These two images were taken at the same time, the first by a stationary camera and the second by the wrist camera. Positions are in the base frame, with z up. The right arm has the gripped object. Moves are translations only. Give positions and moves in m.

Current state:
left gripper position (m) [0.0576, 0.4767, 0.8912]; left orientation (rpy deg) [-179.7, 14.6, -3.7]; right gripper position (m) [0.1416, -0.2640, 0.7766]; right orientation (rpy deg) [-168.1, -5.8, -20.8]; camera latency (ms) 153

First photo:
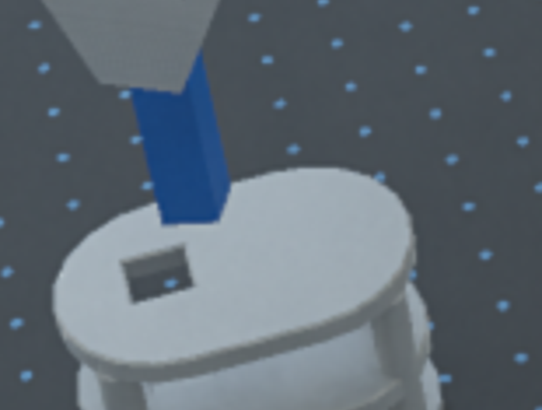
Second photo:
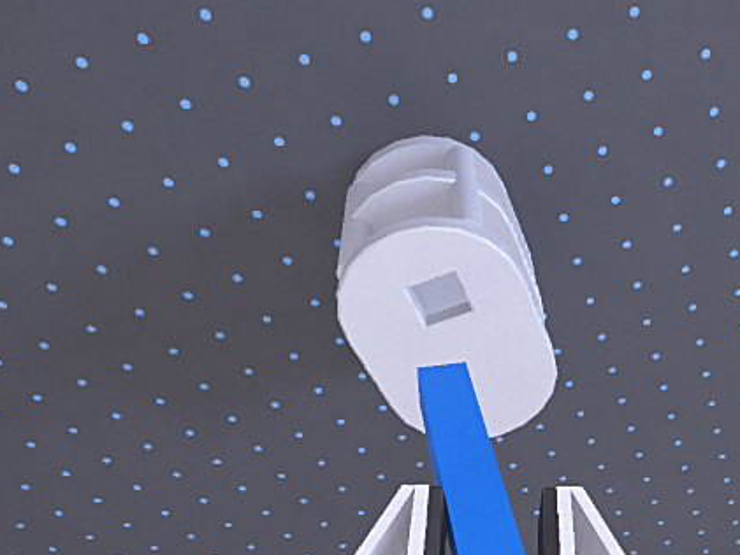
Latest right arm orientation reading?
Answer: [-168.1, -5.8, -20.8]
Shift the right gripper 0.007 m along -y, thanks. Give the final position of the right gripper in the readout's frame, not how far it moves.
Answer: [0.1416, -0.2710, 0.7766]
